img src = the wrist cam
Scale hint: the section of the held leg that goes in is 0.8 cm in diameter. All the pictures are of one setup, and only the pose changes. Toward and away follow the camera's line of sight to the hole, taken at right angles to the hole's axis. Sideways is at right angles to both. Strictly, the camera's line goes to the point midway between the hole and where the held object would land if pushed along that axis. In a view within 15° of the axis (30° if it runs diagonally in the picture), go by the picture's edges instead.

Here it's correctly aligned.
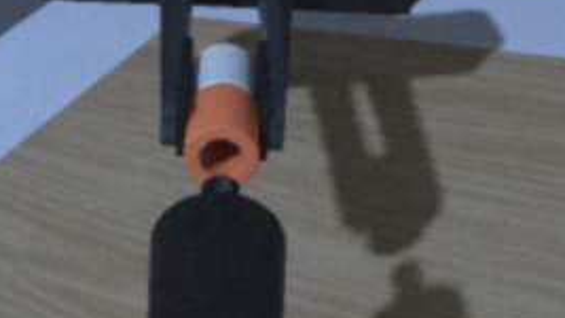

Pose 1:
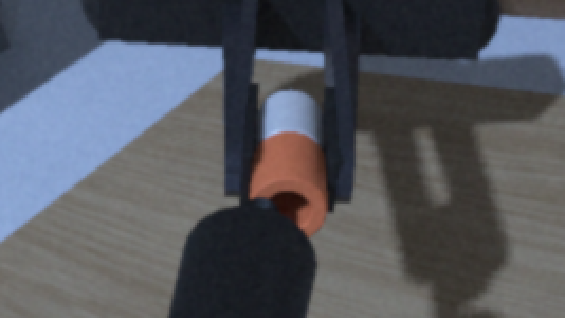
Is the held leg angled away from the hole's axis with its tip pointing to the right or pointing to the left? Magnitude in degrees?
4° right
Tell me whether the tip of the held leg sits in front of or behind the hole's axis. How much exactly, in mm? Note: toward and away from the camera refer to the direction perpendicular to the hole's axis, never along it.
0.3 mm behind
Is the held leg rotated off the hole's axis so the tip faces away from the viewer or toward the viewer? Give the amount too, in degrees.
3° away
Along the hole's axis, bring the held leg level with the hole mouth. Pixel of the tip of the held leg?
(260, 211)
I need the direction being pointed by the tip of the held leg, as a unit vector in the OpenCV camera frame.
[0.19, -0.35, 0.92]

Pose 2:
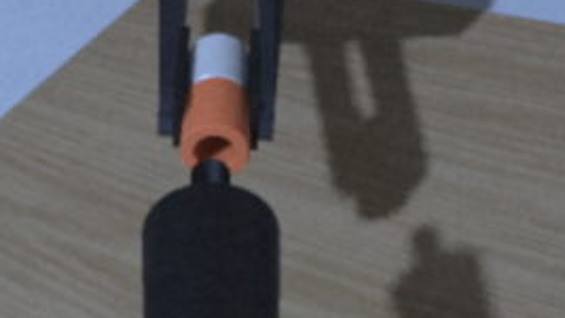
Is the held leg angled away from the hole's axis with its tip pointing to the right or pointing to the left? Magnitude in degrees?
2° left
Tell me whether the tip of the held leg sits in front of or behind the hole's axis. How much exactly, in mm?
13.4 mm in front
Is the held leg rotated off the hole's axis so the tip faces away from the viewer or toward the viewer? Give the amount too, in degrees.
2° away
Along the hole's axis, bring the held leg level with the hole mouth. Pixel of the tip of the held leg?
(213, 104)
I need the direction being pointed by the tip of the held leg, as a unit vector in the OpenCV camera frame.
[0.03, -0.50, 0.86]

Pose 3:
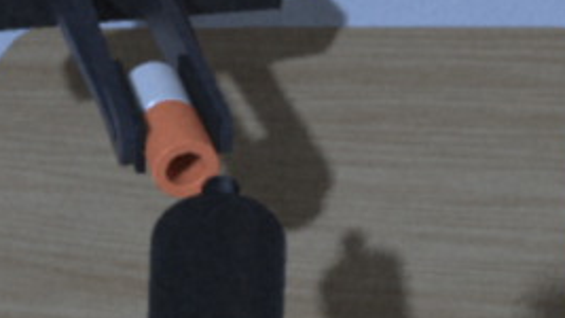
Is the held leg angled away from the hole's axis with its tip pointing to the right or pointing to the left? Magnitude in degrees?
15° right
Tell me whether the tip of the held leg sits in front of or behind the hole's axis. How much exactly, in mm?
11.8 mm in front
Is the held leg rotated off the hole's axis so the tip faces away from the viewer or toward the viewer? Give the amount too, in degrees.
7° away
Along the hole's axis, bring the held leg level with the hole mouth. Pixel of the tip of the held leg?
(188, 122)
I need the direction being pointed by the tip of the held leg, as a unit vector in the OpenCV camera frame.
[0.06, -0.44, 0.90]

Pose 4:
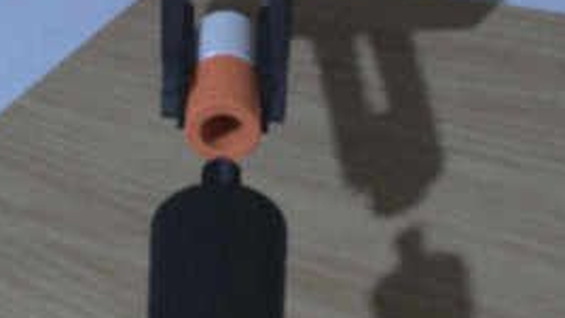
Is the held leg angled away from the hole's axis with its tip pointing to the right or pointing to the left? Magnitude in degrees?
0°
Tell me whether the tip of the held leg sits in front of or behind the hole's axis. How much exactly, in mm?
0.5 mm in front
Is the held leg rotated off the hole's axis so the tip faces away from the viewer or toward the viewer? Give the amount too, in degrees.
0°
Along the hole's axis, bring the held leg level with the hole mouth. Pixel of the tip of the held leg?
(222, 131)
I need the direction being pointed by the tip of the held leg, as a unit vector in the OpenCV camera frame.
[0.06, -0.51, 0.86]

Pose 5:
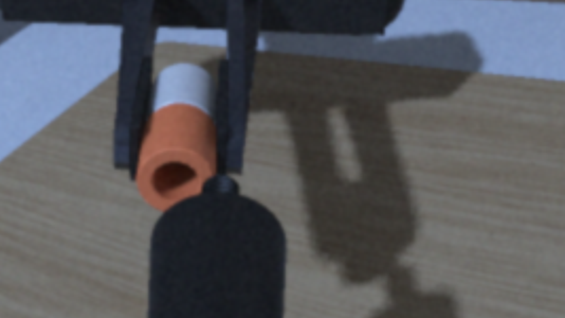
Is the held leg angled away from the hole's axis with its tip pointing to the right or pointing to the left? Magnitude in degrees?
0°
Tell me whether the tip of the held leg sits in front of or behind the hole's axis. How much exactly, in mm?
0.5 mm behind
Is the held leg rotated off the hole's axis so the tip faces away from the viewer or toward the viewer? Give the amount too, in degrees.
2° toward
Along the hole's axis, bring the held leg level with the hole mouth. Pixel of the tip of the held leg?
(220, 187)
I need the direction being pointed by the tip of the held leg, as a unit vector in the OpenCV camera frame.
[0.06, -0.44, 0.90]

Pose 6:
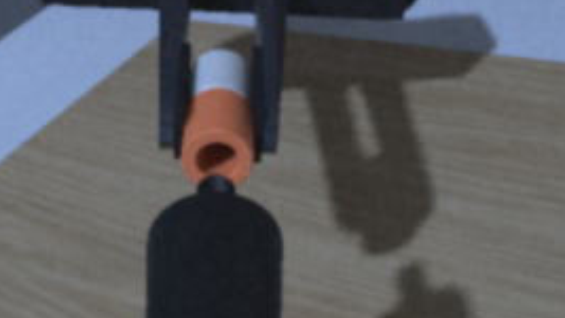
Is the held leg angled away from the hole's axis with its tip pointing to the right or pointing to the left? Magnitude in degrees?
1° left
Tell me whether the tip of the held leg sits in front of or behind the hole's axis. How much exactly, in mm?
4.5 mm in front
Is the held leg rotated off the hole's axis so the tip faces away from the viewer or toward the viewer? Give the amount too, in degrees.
0°
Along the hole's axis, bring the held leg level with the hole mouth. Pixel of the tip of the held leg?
(217, 143)
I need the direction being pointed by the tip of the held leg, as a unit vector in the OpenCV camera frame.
[0.05, -0.44, 0.90]
